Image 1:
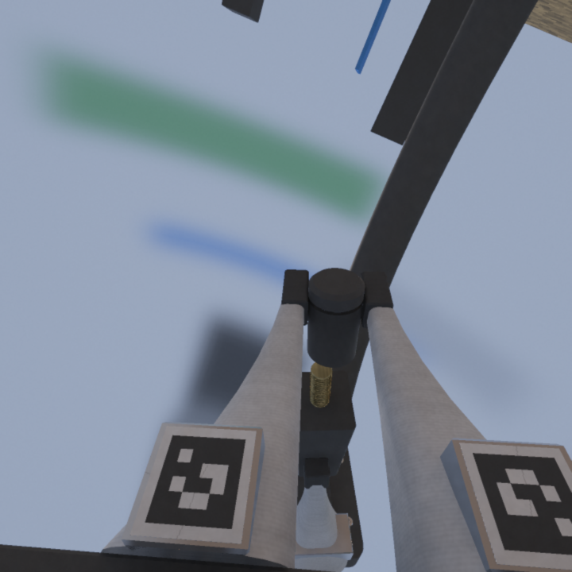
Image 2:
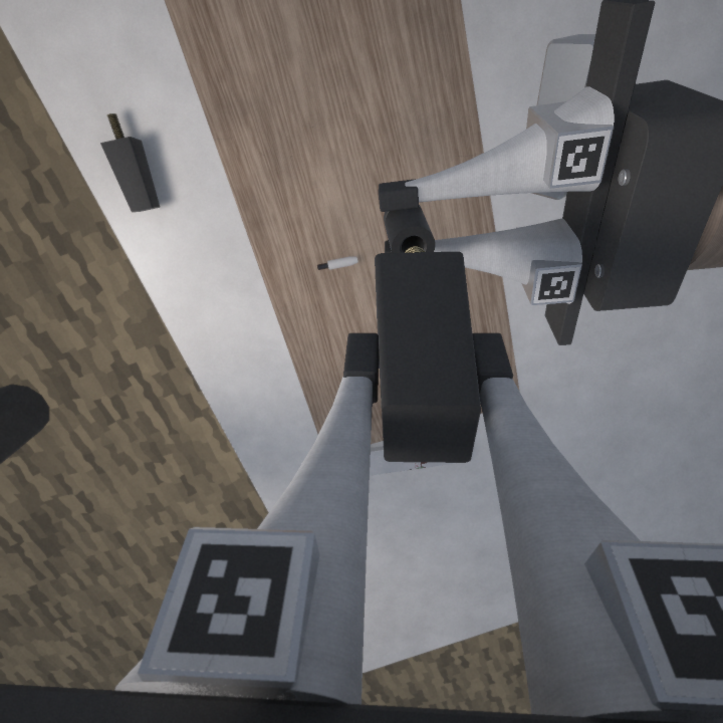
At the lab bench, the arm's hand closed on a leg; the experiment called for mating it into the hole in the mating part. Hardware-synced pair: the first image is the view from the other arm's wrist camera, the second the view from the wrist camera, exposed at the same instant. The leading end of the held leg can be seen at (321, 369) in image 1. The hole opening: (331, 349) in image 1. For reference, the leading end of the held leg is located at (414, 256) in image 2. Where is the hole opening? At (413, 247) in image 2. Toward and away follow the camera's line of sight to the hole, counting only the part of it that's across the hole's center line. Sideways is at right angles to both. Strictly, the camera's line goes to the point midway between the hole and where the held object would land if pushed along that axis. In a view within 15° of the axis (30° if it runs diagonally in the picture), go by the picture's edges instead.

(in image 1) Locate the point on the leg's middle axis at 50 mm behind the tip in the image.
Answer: (317, 432)

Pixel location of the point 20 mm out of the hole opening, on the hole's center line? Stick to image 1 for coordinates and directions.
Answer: (328, 387)

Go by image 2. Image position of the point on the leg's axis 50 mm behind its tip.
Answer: (422, 353)

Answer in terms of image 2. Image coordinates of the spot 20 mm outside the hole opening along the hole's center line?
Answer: (422, 275)

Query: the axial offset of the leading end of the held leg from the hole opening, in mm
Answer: 12 mm

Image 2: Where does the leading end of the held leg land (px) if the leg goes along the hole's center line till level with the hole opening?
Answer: (409, 241)

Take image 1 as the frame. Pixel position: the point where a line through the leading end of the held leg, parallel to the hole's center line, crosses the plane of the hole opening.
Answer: (322, 346)

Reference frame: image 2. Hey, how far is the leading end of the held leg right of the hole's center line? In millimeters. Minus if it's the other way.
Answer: 0

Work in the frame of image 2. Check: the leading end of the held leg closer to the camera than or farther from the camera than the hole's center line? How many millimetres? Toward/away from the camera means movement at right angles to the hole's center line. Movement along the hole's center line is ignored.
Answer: Closer, 3 mm

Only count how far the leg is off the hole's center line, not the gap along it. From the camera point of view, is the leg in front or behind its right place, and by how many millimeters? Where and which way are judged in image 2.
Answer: In front, 3 mm
